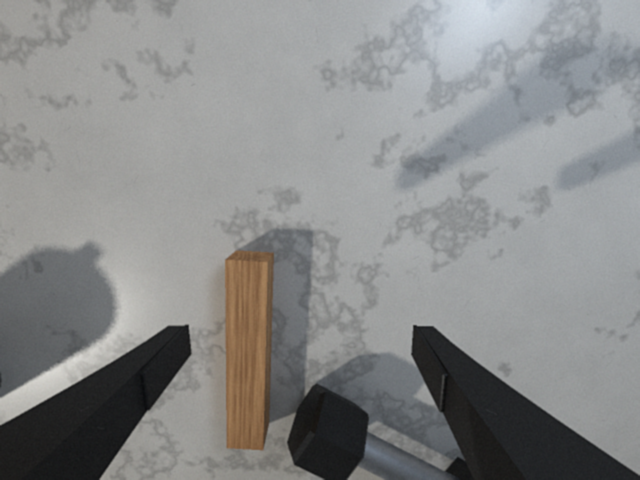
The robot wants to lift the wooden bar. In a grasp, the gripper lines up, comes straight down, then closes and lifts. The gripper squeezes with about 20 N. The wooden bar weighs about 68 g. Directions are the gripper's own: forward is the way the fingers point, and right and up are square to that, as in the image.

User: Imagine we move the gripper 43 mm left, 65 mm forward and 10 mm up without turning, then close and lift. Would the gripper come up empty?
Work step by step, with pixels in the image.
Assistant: Open fingertips: (167, 270) and (316, 270)
Their height above the table: 33 mm
Way in: clear.
Between the pads: nothing. They close 7 mm short of it.
Answer: Yes
